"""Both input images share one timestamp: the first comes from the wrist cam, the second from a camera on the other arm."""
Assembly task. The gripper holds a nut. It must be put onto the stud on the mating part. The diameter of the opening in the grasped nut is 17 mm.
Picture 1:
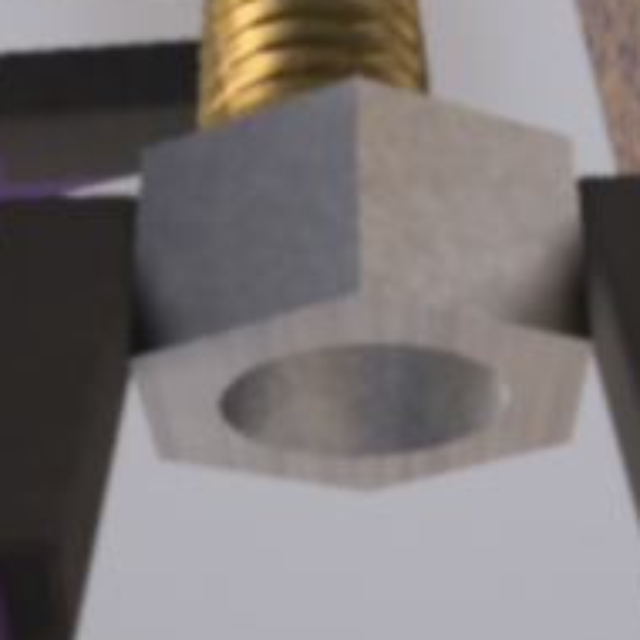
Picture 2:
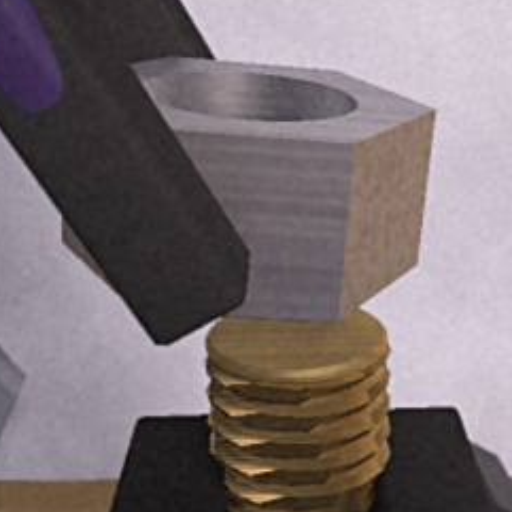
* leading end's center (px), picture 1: x=359, y=201
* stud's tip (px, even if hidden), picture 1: x=313, y=172
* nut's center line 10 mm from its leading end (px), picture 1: x=363, y=347
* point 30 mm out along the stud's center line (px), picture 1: x=318, y=610
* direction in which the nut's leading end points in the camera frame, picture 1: [-0.06, -0.82, 0.57]
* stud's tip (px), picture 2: x=297, y=331
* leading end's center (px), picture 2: x=243, y=257
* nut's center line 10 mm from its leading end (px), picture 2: x=248, y=139
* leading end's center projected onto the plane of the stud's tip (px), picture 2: x=246, y=318
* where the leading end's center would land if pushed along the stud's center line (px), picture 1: x=357, y=131
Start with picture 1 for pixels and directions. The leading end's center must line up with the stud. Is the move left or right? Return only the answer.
left
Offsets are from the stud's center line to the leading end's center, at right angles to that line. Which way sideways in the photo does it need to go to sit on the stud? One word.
left
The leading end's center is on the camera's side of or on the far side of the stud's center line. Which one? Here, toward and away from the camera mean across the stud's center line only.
camera's side
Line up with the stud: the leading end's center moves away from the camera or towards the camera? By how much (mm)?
away, 4 mm
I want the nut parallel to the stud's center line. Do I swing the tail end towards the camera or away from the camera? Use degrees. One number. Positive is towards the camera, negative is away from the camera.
5
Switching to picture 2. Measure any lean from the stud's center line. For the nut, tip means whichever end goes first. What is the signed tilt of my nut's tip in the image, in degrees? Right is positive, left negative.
-5°
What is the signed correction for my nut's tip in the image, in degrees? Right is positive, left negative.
5°
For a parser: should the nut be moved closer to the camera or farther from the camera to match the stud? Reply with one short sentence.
It should be moved closer to the camera.
